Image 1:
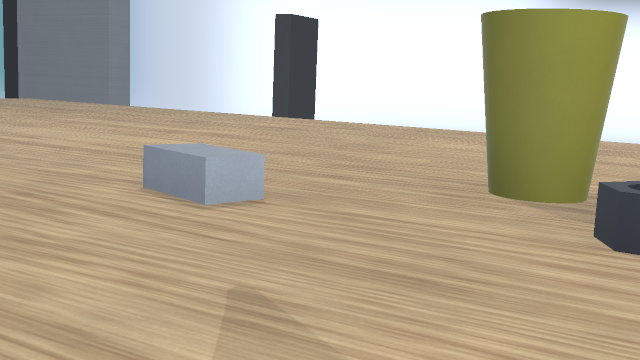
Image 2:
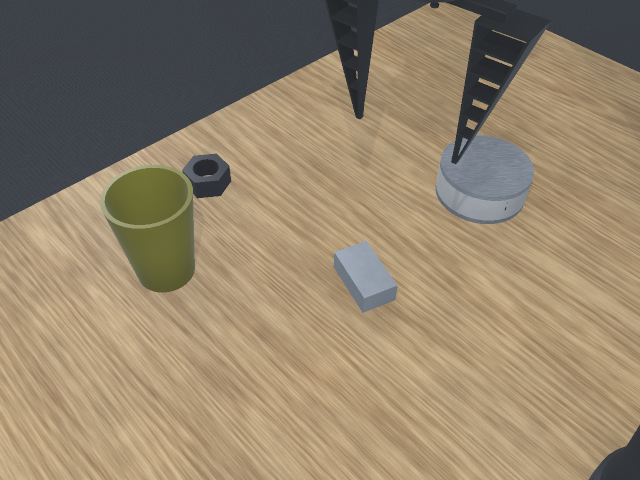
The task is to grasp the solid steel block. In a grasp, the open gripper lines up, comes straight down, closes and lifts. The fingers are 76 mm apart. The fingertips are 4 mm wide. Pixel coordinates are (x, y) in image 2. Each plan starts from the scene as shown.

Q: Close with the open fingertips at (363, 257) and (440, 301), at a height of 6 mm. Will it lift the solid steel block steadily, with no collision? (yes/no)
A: no

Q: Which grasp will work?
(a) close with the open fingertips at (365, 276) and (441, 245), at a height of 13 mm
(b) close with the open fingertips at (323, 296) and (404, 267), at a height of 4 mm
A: (b)

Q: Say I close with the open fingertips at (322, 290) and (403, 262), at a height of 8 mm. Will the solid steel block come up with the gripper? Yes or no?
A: Yes

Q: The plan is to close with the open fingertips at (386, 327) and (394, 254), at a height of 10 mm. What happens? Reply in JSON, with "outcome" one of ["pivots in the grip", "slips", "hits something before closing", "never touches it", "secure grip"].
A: {"outcome": "slips"}

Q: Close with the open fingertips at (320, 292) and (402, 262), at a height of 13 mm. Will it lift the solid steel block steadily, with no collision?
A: Yes.

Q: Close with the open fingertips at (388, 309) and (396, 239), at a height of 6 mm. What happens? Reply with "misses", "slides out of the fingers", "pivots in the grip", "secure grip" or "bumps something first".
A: slides out of the fingers
